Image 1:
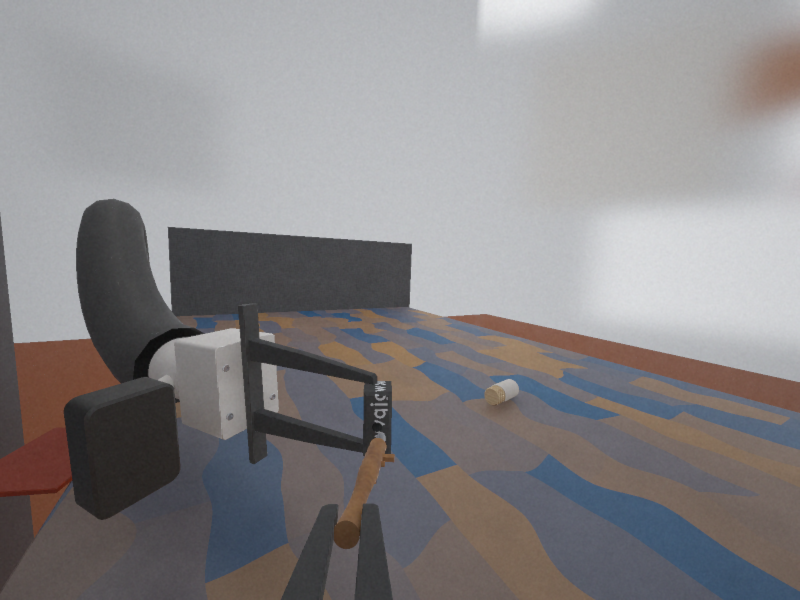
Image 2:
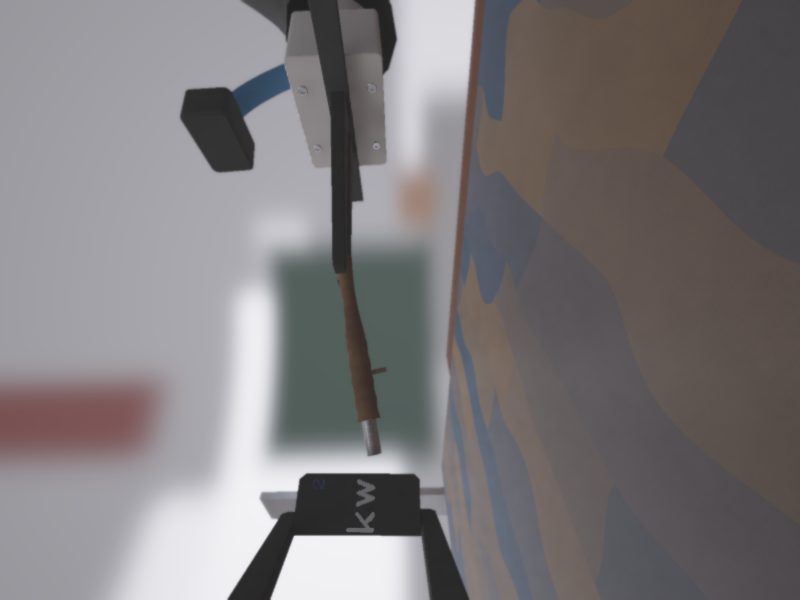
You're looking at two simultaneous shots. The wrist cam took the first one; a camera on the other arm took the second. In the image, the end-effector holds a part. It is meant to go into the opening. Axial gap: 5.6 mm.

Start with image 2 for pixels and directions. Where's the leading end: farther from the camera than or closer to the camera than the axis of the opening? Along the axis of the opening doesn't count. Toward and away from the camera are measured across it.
farther
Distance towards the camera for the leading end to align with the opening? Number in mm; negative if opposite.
1.8
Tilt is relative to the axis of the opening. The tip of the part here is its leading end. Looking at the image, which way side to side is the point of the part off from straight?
Right
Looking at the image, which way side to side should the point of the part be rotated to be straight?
Left
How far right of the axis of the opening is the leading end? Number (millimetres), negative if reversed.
3.1
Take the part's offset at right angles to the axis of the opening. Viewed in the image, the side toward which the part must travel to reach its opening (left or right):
Left
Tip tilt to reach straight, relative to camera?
6.6° toward the camera.
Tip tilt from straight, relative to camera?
6.6° away from the camera.
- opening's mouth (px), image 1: (377, 427)
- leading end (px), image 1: (380, 438)
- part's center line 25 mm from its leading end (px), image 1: (373, 458)
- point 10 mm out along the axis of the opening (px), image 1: (376, 437)
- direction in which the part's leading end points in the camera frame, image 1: [0.07, 0.07, 1.00]
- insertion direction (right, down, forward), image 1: [-0.06, -0.14, 0.99]
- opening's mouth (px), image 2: (364, 473)
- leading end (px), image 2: (374, 454)
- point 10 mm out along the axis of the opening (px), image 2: (366, 440)
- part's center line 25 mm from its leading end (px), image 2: (362, 382)
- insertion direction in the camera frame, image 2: [0.00, 0.88, -0.48]
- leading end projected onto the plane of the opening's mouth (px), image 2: (373, 473)
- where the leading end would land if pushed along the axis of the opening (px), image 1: (380, 432)
